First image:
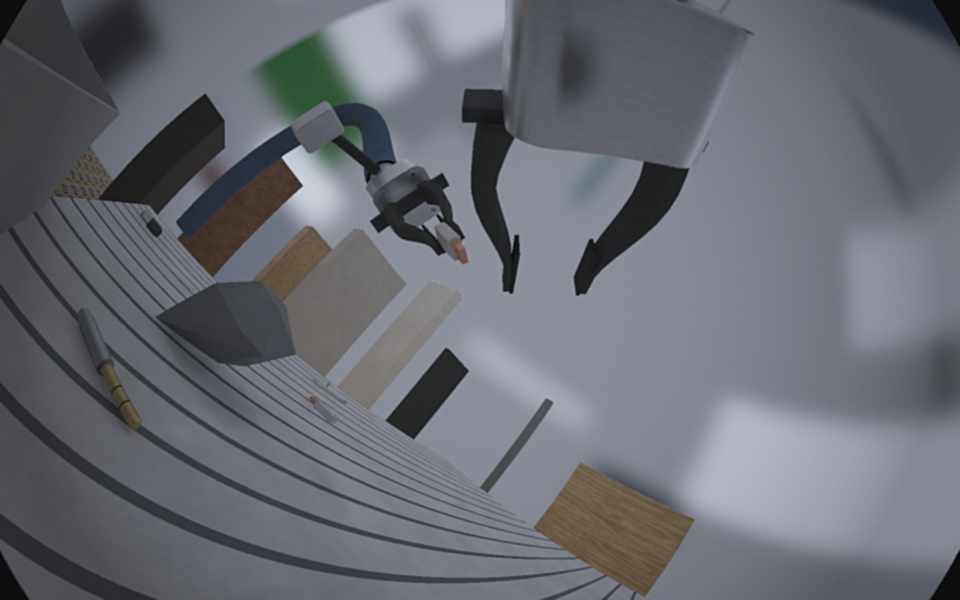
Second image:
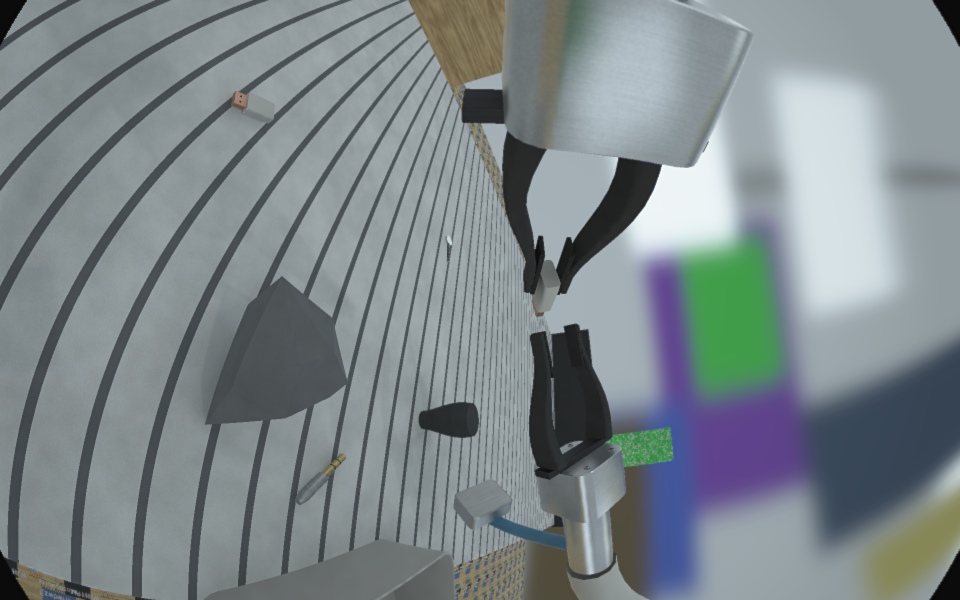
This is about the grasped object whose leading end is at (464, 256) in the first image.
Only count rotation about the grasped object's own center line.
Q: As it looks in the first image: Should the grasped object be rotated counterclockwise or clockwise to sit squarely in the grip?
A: Counterclockwise

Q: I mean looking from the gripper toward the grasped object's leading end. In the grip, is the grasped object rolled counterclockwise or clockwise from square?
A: Counterclockwise

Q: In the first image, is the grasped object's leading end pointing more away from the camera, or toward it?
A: Toward
